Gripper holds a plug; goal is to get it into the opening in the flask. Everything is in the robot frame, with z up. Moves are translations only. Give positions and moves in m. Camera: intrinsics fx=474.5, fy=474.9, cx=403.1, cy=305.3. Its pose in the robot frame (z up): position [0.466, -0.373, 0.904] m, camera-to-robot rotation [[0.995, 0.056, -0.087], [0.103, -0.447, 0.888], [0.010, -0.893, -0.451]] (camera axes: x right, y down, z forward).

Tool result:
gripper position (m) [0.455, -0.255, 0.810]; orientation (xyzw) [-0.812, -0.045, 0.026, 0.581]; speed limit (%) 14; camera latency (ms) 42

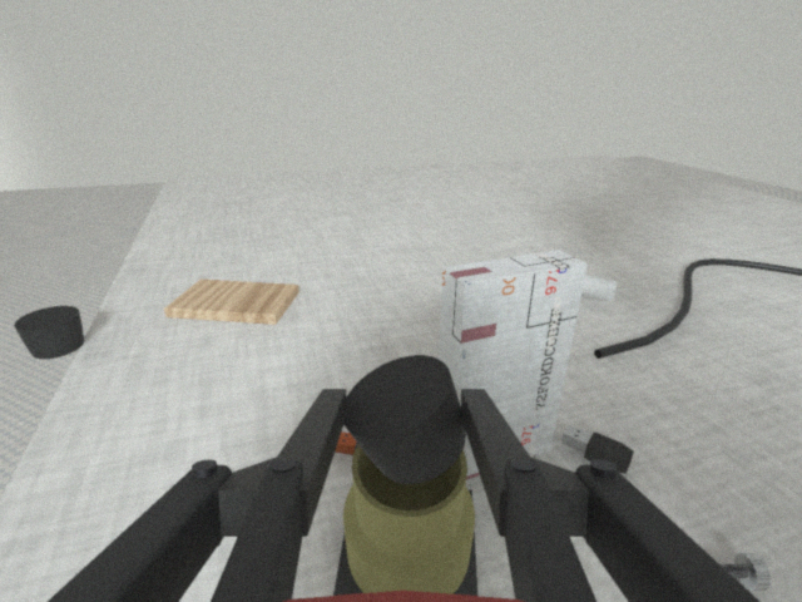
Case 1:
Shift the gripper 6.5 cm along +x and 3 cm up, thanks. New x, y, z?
[0.520, -0.255, 0.840]
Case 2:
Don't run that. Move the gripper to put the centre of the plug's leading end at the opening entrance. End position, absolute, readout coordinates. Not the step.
[0.451, -0.256, 0.803]
